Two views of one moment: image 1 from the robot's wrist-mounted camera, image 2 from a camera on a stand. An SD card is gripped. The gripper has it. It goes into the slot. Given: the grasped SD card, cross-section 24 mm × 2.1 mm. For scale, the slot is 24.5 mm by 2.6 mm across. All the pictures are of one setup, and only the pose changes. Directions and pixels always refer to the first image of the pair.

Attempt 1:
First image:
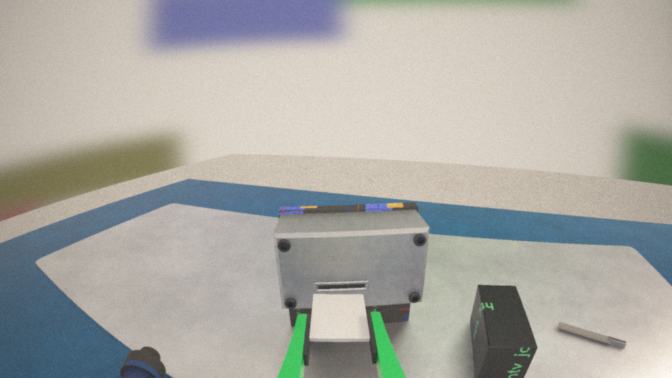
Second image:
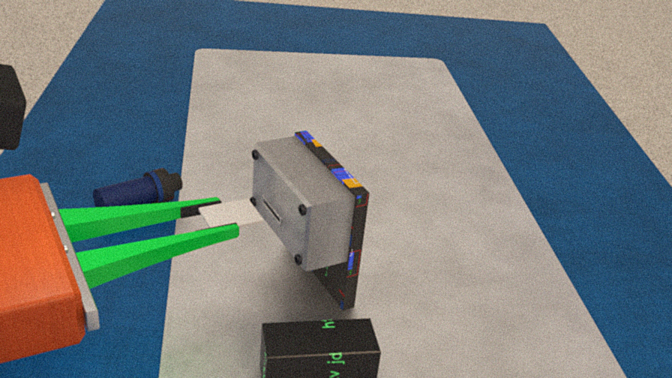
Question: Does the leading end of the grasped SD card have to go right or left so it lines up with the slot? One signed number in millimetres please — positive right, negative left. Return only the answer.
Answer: 1.9
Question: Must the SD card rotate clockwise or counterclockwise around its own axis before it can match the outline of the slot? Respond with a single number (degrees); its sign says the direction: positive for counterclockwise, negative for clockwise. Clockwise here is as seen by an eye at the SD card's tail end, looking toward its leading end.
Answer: 3
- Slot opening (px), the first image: (341, 287)

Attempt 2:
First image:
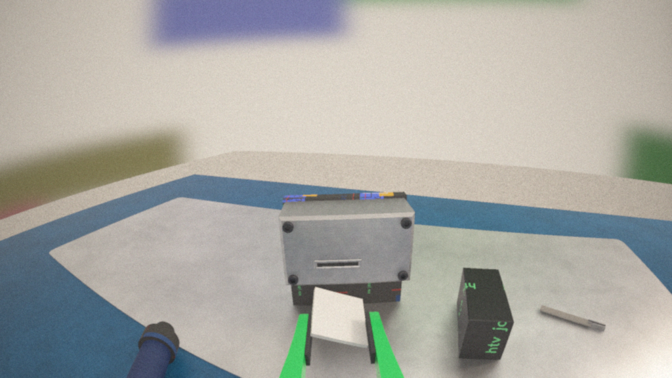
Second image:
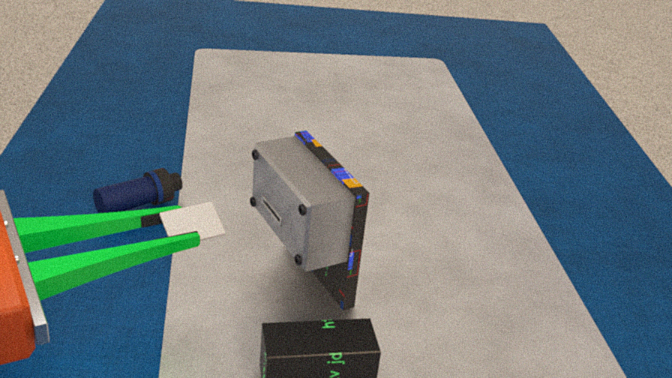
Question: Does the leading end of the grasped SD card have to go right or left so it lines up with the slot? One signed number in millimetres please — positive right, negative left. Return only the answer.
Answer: 0.2
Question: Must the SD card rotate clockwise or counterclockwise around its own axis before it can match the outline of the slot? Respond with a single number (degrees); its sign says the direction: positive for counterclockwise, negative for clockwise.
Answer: 20
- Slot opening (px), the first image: (337, 265)

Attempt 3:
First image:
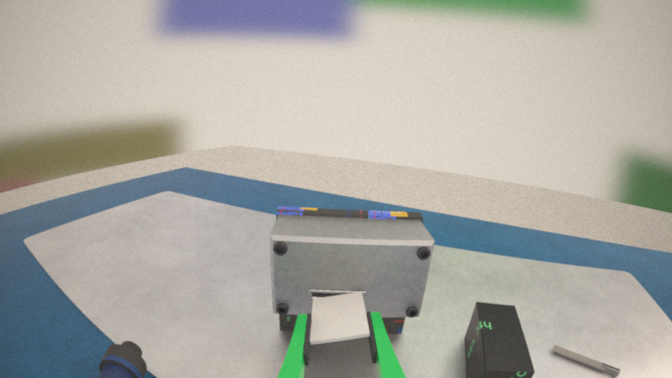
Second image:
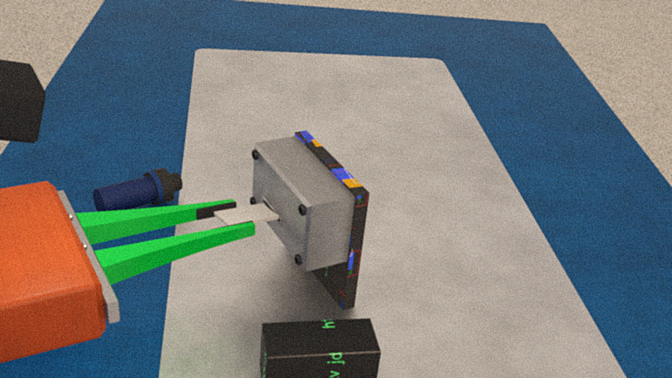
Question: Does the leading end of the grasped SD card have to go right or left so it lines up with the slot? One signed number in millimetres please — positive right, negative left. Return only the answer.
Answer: -0.2
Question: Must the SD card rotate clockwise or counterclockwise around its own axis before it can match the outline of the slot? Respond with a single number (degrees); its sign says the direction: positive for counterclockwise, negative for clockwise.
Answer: -12
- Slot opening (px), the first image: (337, 296)

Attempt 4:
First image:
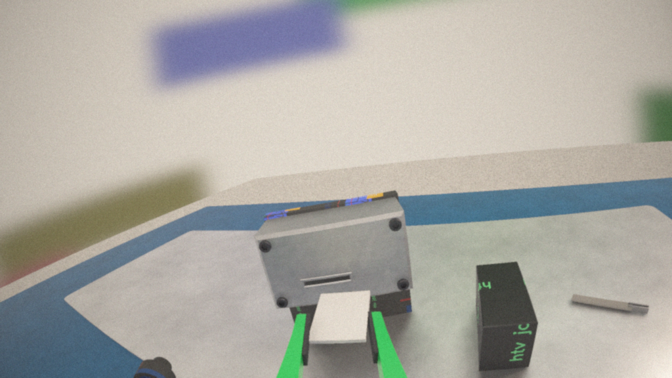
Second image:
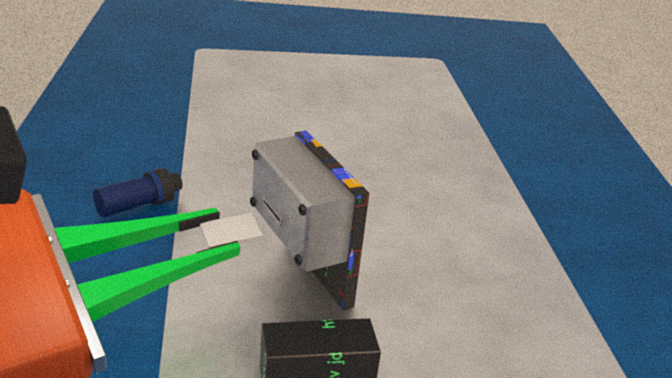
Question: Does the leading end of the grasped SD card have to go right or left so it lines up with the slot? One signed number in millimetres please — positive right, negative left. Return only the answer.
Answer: -9.7
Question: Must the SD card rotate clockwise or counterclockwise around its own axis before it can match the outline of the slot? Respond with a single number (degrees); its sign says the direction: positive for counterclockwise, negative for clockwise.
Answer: 1
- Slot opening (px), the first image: (326, 281)
